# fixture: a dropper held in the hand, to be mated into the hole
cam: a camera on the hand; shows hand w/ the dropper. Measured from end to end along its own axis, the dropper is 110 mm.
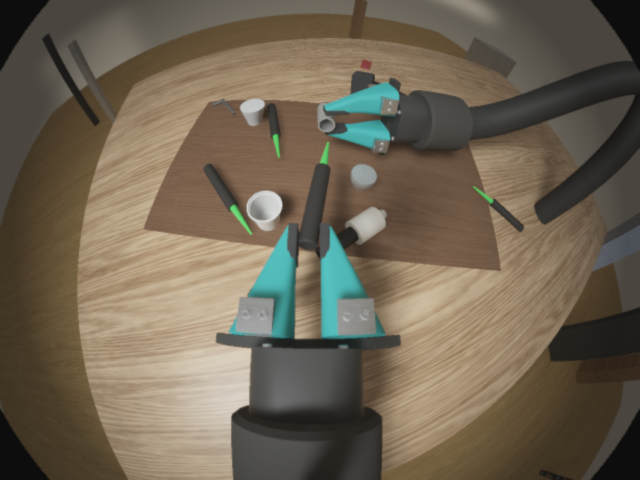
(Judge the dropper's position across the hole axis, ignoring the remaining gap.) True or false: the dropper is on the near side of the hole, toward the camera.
False

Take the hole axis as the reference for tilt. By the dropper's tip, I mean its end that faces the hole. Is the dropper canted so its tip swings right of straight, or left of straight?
Right

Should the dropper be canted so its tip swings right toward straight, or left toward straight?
Left
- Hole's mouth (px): (326, 125)
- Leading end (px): (328, 142)
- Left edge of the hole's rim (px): (319, 125)
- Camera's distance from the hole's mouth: 23.6 cm
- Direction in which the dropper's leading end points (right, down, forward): [0.14, -0.85, 0.51]
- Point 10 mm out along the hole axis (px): (326, 130)
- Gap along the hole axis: 2.71 cm
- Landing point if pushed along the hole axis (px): (327, 128)
